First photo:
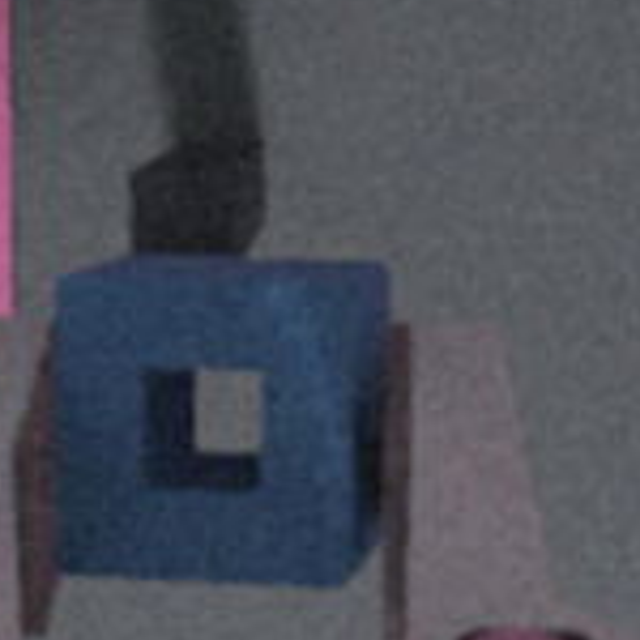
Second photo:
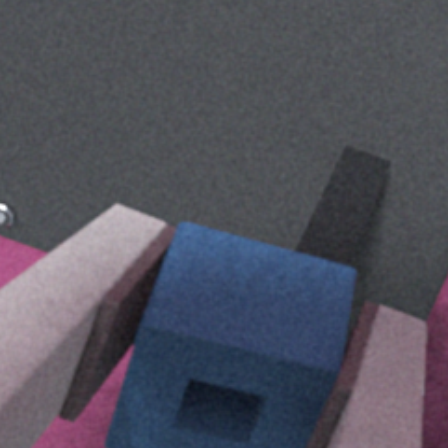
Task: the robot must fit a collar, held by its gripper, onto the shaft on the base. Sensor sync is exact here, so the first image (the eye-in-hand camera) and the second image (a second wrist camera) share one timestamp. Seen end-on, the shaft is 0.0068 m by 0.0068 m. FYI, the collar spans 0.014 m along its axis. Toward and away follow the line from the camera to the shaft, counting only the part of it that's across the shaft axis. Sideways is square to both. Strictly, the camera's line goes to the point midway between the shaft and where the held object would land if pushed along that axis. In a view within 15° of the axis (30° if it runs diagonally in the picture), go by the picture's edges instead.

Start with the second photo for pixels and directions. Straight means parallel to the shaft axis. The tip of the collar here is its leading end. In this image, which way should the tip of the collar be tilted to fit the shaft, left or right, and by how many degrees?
Right, 8 degrees
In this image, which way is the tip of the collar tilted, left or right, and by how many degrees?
Left, 8 degrees
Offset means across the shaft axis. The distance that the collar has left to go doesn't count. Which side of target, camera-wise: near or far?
Near.
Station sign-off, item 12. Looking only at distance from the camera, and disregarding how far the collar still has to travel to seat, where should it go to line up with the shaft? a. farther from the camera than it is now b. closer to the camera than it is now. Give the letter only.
a
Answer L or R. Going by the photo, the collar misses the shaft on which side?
L
